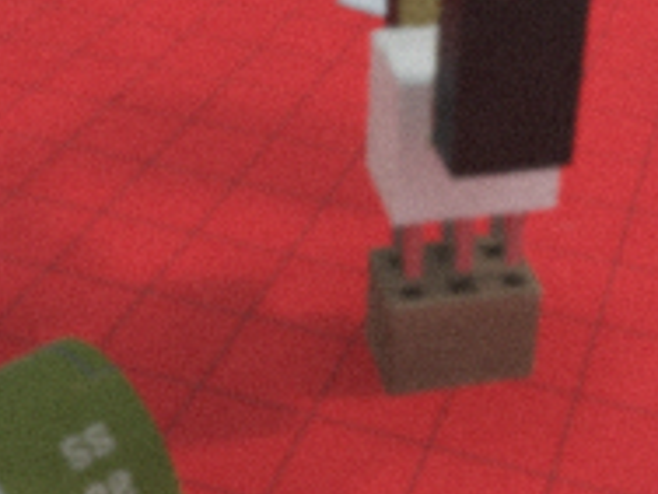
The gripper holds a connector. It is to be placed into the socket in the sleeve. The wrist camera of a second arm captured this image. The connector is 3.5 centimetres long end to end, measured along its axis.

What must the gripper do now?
It's lined up and straight, so slide it straight in.
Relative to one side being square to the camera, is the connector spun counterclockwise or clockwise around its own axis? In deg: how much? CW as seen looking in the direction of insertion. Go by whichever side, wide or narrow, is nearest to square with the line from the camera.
Counterclockwise, 19°
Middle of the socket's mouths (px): [454, 269]
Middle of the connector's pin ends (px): [454, 251]
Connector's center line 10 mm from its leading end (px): [458, 197]
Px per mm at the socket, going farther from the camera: 3.8
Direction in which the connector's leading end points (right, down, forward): [-0.05, 0.90, 0.42]
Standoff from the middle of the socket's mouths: 3.3 mm
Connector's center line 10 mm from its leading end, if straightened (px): [458, 197]
